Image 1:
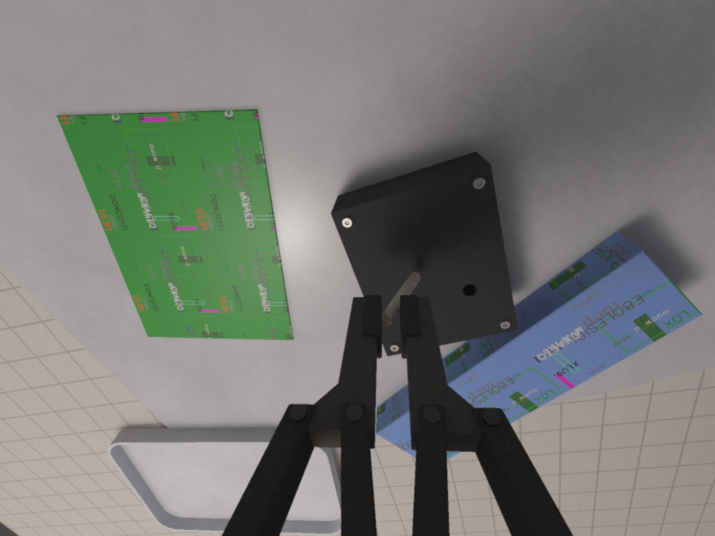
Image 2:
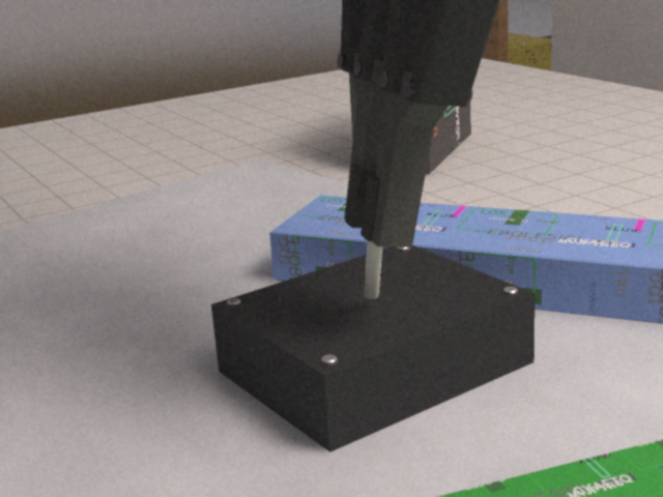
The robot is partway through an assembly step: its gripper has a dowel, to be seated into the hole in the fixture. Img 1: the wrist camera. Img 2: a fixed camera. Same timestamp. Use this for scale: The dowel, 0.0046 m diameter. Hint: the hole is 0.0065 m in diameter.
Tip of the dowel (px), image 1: (415, 276)
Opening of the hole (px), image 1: (469, 290)
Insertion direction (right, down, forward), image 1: [0.07, -0.49, 0.87]
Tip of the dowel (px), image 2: (371, 294)
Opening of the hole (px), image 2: (373, 275)
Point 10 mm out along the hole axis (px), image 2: (371, 248)
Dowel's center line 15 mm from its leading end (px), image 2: (373, 259)
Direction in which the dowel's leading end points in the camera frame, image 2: [-0.02, 0.74, 0.67]
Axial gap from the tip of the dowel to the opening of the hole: 4.8 mm
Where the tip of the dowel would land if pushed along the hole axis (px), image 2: (372, 308)
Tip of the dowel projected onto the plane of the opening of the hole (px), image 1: (414, 271)
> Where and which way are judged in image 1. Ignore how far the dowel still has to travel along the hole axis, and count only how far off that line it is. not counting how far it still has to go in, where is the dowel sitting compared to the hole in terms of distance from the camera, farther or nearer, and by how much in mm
nearer, 16.7 mm
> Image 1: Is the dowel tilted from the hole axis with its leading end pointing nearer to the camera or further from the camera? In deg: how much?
9° further
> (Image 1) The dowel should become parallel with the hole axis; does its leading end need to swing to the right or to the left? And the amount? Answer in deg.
20° left
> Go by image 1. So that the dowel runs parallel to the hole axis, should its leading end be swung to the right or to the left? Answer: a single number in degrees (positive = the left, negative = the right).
20
